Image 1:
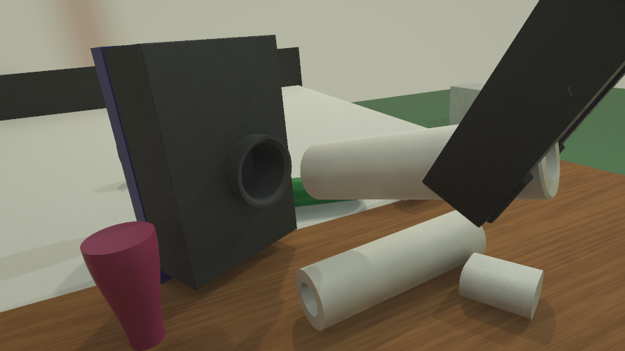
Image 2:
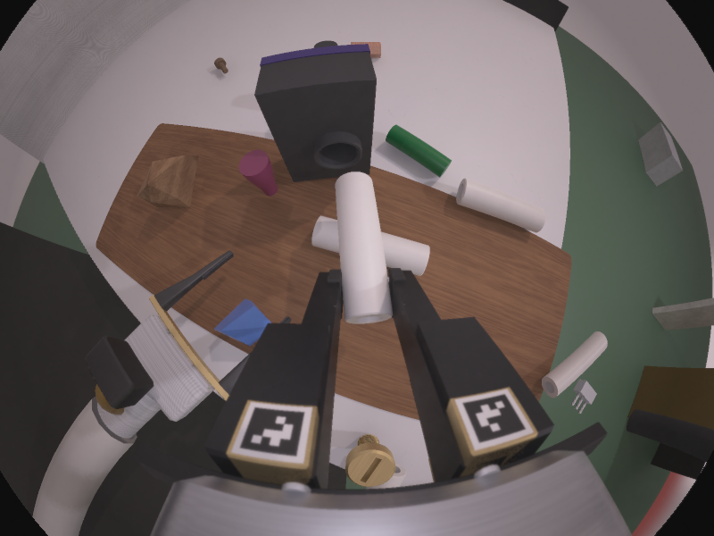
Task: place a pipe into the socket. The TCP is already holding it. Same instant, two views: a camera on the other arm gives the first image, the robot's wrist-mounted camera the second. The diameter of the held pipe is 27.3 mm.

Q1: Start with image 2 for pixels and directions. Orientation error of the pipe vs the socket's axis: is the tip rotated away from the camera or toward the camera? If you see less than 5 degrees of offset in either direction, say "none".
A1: away
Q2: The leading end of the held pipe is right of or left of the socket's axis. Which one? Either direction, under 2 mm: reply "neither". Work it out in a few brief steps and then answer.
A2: Tip at [353, 184], socket at [338, 156]
Gap along the axis ≈ 27.9 mm
Pushed straight in, it lands at [350, 154]
Its miss has a component of 12.2 px right
Scale that way ≈ 1.29 px/mm
Offset = 12.2 / 1.29 = 9.5 mm
=> right
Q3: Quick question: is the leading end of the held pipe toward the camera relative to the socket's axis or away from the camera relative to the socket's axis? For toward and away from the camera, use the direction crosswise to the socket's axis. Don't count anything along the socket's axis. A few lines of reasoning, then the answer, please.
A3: Image 2: tip at [353, 184], socket at [338, 156]
Image 1: tip at [319, 171], socket at [266, 172]
Let g be the gap along the axis, d the offset away from image 2's camera, and s the offset to the right in image 2
s ≈ 9.5 mm
In image 2 it looks 21.6 mm out along the axis: 0.81 g + 0.59 d - 0.02 s = 21.6
In image 1 it looks -5.7 mm across the axis (down is positive): 0.89 d - 0.46 s = -5.7
Solving: g = 28.0 mm, d = -1.5 mm
=> toward
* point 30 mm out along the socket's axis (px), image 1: [311, 181]
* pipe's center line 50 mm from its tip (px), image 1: [413, 165]
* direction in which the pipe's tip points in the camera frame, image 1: [-0.73, 0.04, 0.68]
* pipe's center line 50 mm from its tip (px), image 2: [360, 245]
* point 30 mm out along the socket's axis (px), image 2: [341, 189]
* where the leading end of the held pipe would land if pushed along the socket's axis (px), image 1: [279, 163]
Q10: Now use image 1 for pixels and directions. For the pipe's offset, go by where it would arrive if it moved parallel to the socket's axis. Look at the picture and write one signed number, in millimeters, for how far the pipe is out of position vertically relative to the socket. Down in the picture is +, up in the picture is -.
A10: -5.5 mm
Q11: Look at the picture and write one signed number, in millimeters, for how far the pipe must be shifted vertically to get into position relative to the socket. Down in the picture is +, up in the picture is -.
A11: +5.5 mm
